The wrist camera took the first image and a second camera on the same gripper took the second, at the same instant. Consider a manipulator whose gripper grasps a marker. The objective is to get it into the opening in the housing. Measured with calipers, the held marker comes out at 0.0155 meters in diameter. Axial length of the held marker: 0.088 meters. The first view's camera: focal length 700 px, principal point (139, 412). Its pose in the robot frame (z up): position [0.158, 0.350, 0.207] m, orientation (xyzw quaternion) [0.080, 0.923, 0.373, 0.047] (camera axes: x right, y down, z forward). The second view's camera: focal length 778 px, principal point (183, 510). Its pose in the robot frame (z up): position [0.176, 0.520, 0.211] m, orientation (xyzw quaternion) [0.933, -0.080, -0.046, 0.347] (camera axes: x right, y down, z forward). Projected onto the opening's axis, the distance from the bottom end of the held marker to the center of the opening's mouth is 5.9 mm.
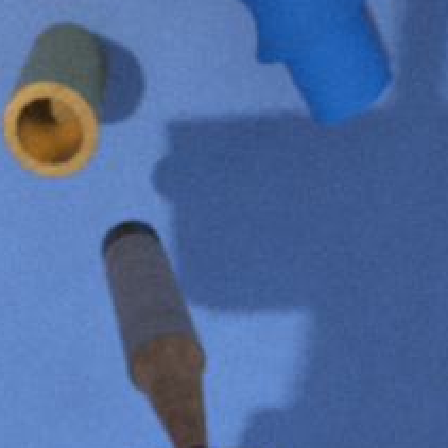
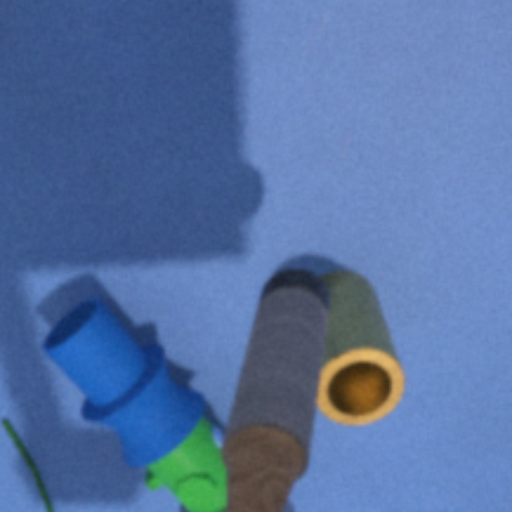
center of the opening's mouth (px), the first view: (49, 132)
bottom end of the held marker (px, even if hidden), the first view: (130, 247)
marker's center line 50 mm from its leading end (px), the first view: (164, 358)
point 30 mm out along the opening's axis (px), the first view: (32, 192)
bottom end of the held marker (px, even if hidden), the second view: (295, 298)
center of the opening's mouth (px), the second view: (359, 389)
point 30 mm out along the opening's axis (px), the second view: (378, 462)
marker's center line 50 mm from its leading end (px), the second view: (266, 446)
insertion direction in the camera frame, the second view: [0.03, -0.66, 0.75]
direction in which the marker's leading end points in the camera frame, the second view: [0.20, -0.71, 0.68]
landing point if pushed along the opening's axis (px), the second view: (293, 286)
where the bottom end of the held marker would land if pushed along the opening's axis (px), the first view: (131, 235)
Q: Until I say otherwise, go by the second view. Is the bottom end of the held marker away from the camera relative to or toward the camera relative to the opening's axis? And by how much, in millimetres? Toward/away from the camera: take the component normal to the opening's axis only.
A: toward, 31.2 mm
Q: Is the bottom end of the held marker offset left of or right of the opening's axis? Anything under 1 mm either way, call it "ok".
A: left
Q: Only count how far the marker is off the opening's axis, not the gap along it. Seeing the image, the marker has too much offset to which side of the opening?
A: The left
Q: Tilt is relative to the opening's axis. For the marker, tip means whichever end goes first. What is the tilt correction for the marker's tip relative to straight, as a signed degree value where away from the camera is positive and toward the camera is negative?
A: +2°
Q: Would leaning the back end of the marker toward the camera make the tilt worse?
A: No
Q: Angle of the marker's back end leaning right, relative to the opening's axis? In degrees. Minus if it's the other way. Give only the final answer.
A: -11
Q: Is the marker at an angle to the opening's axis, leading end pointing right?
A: yes
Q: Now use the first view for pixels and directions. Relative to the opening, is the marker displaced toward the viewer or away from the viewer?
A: Away from the viewer
